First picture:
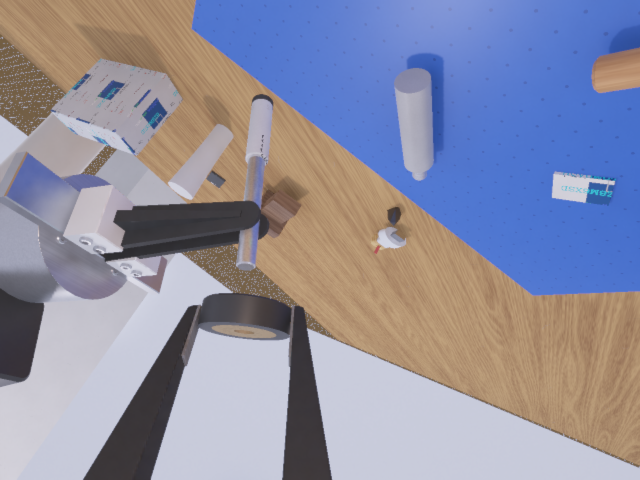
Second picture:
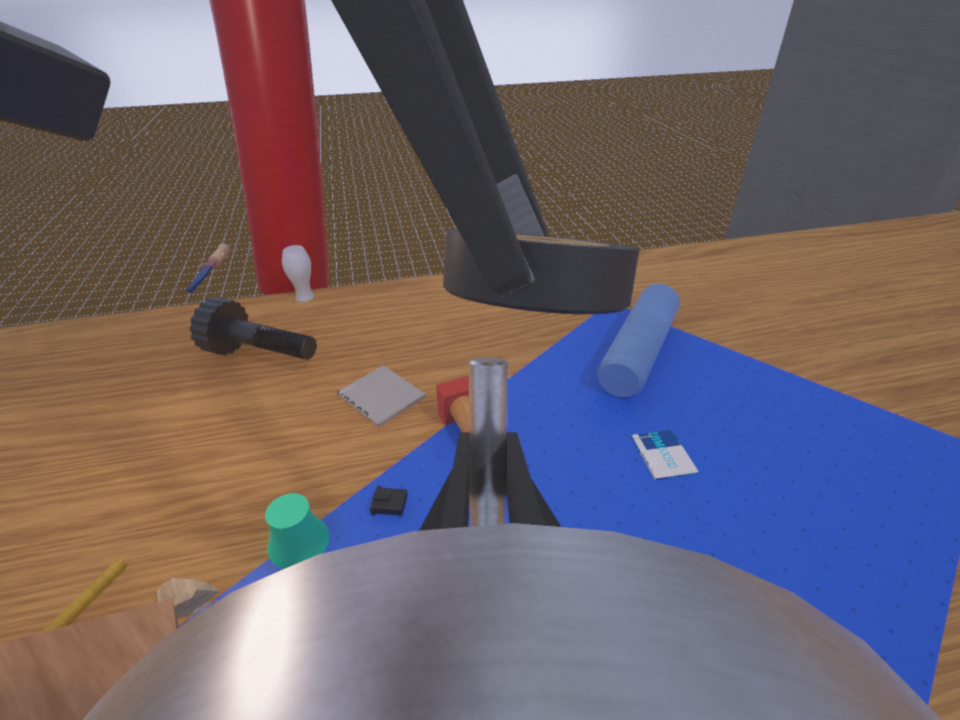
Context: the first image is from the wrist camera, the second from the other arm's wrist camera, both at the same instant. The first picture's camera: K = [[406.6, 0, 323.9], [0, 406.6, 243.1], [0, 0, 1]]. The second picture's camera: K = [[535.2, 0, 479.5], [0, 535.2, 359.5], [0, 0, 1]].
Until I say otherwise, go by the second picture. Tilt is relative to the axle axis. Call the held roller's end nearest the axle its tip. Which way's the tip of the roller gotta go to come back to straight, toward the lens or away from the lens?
Toward

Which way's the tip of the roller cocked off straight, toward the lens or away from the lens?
Away

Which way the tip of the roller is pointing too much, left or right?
It points too much to the left.

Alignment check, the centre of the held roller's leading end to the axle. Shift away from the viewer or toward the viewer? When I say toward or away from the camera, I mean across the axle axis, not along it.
Away

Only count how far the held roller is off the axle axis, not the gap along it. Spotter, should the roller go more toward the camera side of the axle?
No
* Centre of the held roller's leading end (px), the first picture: (248, 304)
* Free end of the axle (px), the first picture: (245, 267)
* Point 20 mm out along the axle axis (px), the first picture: (240, 313)
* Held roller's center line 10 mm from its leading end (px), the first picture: (244, 328)
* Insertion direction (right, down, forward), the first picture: [0.00, -0.87, 0.49]
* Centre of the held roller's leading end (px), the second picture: (535, 296)
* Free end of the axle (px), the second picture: (488, 359)
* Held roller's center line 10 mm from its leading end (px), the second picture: (540, 245)
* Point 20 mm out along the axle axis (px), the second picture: (488, 260)
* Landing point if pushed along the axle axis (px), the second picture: (534, 361)
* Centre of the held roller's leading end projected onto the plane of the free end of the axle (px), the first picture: (251, 276)
